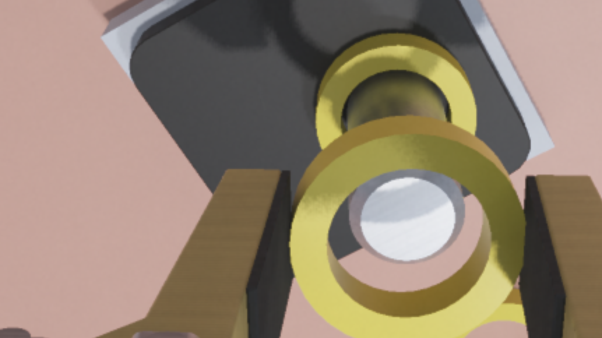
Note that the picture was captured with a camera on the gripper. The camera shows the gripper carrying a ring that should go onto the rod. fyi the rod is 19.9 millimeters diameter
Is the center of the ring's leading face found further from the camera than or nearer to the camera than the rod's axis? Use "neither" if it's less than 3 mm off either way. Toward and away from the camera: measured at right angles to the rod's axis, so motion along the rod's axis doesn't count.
Nearer
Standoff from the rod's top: 24 mm
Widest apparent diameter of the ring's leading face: 226 px
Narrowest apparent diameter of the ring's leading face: 204 px
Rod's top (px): (407, 220)
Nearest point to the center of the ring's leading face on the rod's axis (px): (417, 298)
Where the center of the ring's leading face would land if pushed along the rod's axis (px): (396, 150)
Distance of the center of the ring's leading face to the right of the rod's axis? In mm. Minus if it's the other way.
-1
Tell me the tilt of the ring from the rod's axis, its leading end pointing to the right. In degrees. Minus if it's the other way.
-2
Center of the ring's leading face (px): (404, 222)
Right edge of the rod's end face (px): (454, 214)
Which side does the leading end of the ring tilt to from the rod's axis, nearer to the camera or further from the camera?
Further
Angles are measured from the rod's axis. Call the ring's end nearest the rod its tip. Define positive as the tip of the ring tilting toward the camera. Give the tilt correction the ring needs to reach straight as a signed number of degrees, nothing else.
4
